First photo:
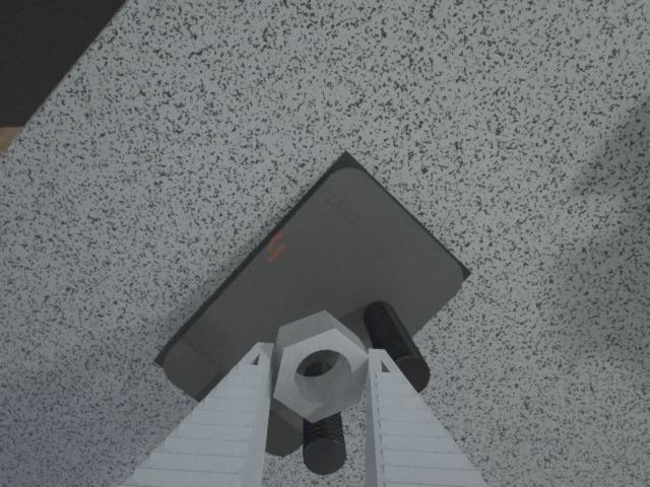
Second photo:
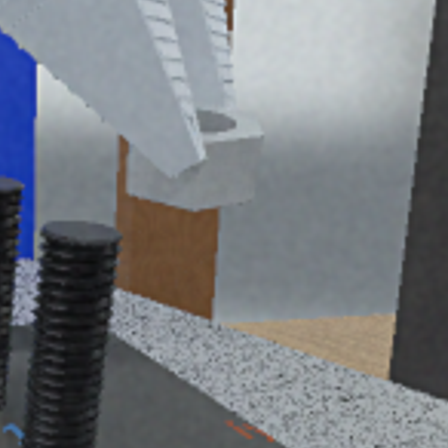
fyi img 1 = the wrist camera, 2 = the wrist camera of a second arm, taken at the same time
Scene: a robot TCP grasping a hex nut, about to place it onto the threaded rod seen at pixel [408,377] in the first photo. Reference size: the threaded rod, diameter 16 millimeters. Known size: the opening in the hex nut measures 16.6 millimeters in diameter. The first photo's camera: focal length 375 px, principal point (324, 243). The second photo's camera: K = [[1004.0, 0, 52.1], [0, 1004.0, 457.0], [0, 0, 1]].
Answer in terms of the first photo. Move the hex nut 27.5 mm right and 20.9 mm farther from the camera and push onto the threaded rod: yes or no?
No. Swing the hex nut's tail end 9° left and 3° closer to the camera, pivoting on its leading end. Then make that move, and slide it straight on.
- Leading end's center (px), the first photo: (314, 353)
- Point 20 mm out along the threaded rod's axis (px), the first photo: (427, 415)
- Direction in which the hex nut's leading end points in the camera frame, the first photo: [-0.21, -0.21, 0.96]
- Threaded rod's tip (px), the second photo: (82, 229)
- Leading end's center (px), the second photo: (188, 185)
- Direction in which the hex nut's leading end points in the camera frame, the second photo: [-0.04, 0.82, 0.57]
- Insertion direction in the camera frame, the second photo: [-0.10, 0.89, 0.44]
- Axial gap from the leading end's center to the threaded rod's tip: 5.1 mm
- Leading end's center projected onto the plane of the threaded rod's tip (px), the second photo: (184, 210)
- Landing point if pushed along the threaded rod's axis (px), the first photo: (314, 345)
